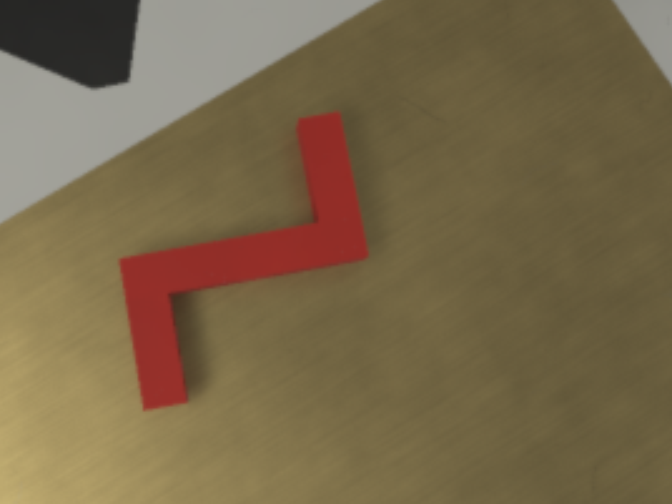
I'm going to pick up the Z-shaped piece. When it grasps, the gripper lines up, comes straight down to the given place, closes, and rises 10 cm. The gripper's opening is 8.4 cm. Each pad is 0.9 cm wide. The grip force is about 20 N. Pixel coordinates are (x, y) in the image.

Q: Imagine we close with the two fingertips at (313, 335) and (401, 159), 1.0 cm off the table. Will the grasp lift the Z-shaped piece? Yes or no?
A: No
